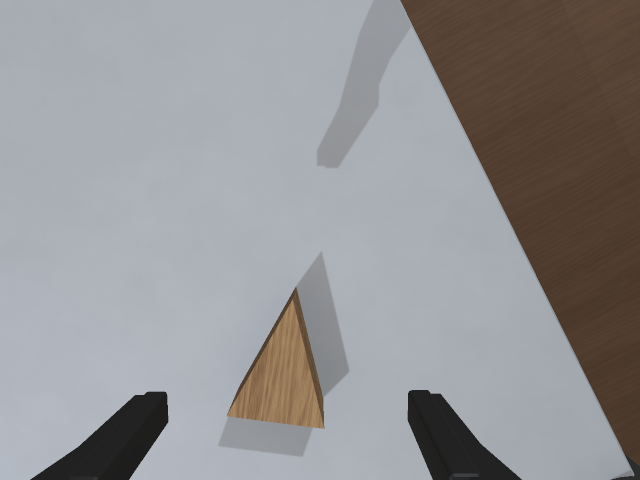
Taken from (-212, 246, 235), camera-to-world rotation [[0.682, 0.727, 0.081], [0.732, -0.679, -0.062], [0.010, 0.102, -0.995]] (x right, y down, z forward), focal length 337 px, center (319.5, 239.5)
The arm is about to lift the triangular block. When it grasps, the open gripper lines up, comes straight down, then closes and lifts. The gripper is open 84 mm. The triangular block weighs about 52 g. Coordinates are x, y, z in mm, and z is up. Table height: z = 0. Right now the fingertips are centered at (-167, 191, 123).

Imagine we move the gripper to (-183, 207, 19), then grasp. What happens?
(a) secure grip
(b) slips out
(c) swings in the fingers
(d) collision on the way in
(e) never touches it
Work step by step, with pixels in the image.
Open fingertips: (238, 279) and (367, 279)
Their height above the table: 19 mm
Way in: clear.
Between the pads: nothing. They close 5 mm to the side of it.
Answer: e

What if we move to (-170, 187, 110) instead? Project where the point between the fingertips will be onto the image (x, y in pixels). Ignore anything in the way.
(278, 387)

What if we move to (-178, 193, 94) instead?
(280, 345)
